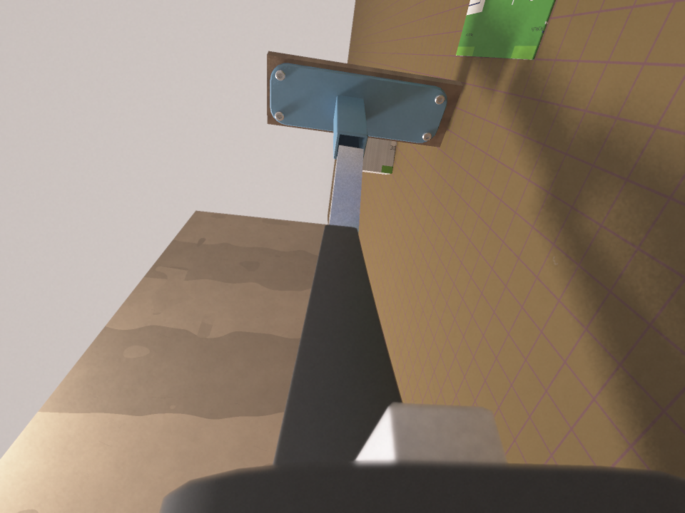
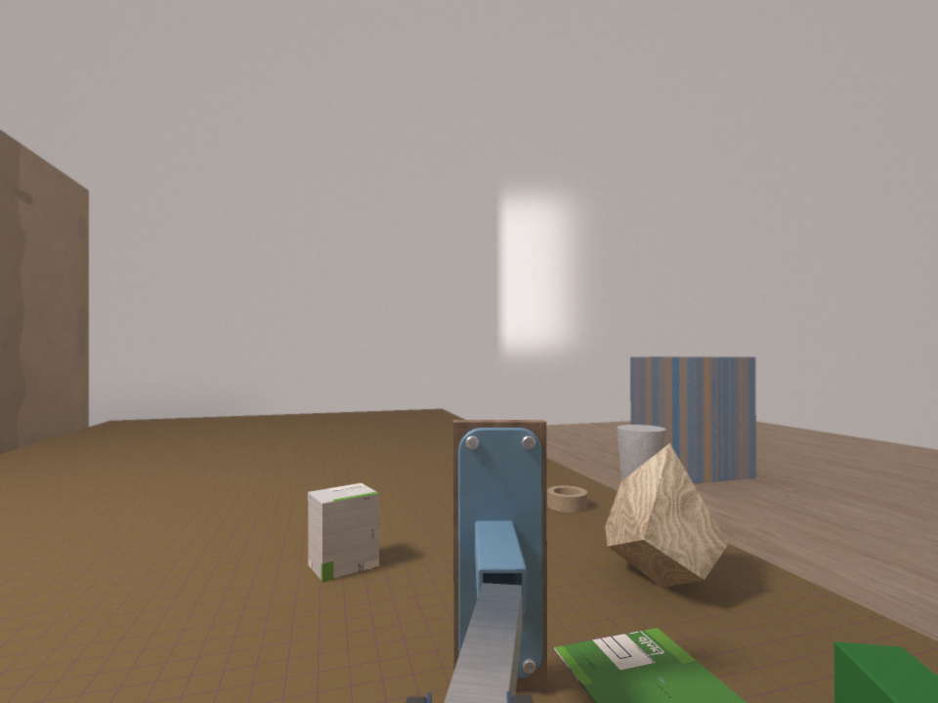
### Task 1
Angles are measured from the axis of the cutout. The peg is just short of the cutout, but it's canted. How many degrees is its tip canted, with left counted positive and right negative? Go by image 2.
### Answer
-9°

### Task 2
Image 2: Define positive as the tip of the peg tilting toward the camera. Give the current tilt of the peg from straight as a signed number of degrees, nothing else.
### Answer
-5

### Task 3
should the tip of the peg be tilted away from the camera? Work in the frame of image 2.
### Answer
no

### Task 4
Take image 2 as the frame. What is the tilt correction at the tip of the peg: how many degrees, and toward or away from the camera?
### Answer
5° toward the camera
